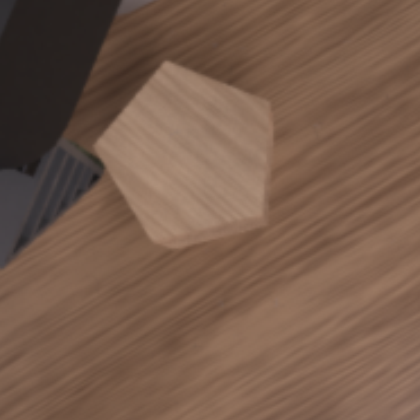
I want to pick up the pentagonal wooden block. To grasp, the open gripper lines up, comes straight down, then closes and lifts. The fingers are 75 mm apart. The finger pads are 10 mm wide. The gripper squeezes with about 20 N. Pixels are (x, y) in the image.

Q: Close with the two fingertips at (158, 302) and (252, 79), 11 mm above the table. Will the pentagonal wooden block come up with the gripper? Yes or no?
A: Yes
